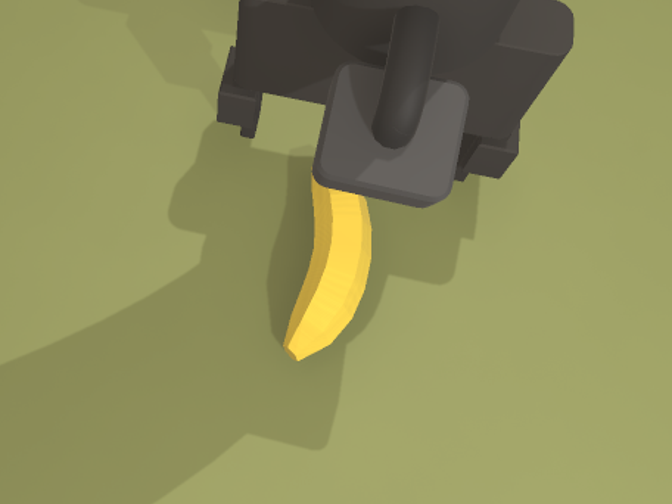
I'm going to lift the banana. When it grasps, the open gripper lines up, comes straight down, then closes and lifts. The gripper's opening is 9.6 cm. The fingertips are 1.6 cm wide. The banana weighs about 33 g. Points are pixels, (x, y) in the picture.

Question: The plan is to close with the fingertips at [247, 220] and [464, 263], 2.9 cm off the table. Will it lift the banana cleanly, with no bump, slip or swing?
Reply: No
